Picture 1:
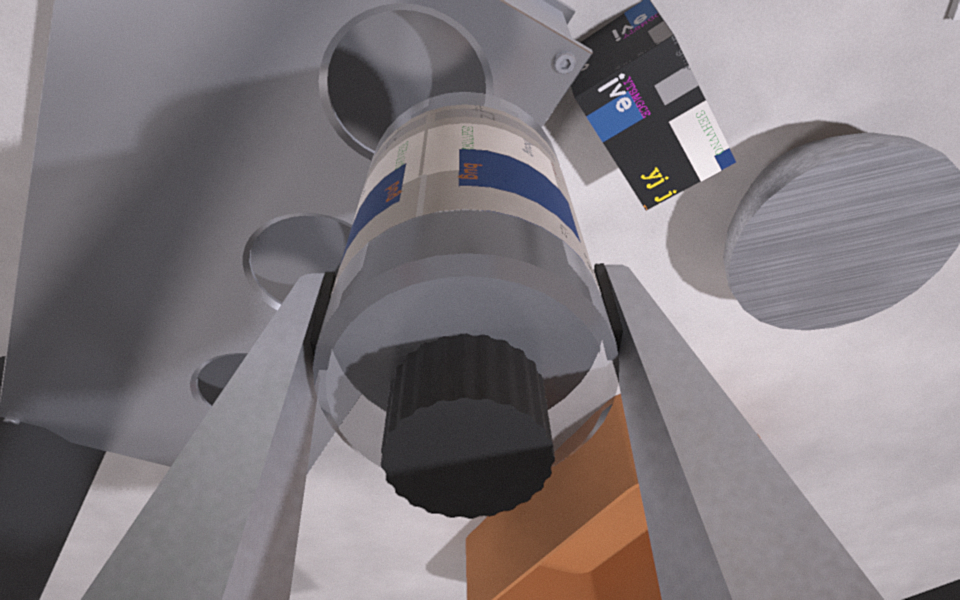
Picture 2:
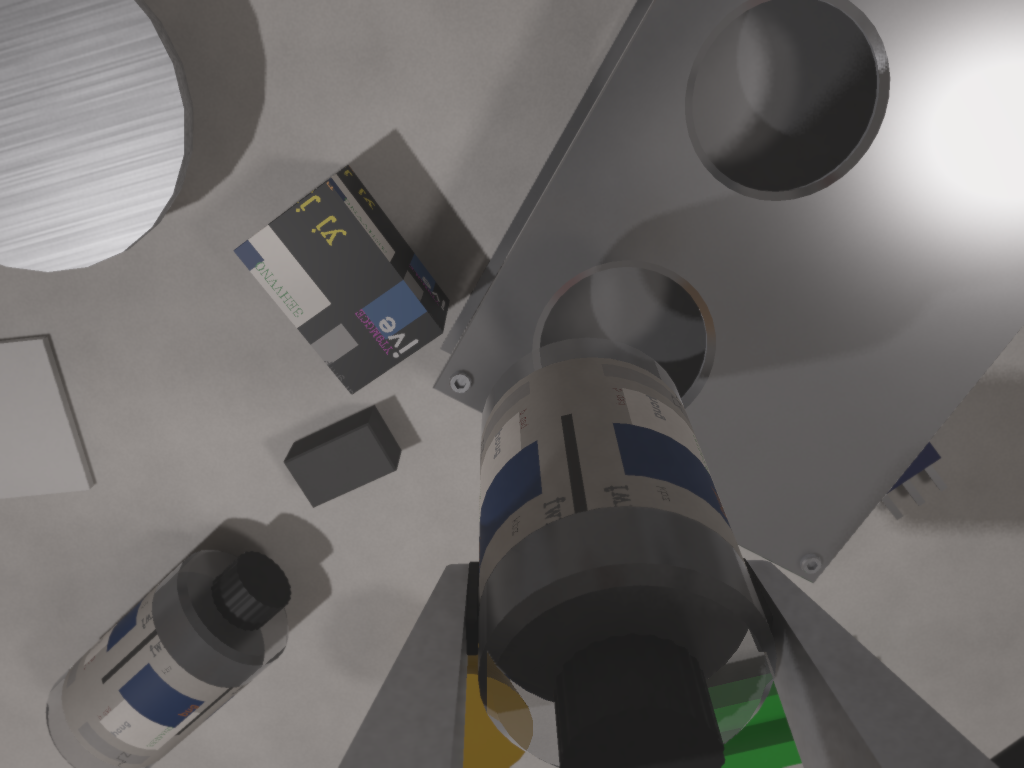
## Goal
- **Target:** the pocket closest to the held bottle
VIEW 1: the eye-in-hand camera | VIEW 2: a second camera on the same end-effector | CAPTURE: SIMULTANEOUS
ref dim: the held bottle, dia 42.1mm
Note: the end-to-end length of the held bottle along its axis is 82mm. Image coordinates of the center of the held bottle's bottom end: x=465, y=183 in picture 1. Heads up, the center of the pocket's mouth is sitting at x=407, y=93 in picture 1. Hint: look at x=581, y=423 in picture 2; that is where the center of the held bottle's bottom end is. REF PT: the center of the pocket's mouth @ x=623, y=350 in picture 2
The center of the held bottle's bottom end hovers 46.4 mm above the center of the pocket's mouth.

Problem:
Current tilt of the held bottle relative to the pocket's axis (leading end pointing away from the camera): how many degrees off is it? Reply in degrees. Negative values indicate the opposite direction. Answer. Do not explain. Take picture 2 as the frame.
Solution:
-8
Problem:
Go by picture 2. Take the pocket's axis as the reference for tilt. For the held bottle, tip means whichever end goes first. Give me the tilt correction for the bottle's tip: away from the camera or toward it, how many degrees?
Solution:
Away from the camera, 8°
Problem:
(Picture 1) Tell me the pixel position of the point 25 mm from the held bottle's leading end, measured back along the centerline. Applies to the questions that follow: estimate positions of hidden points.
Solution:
x=465, y=237
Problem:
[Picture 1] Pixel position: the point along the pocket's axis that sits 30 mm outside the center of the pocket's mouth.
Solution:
x=401, y=148
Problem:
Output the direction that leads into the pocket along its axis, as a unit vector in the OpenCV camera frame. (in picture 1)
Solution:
[-0.04, -0.67, 0.74]
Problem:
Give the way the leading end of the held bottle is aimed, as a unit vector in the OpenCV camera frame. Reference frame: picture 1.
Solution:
[-0.02, -0.56, 0.83]
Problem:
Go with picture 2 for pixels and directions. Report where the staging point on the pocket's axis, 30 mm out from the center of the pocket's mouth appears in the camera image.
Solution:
x=641, y=393
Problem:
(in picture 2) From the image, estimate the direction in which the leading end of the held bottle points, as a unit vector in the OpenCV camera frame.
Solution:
[-0.02, -0.49, 0.87]
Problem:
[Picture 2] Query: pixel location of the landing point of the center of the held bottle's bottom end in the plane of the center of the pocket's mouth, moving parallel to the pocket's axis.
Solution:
x=565, y=350
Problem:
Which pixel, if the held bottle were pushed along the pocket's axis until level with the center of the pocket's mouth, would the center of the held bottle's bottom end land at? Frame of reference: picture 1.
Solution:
x=462, y=93
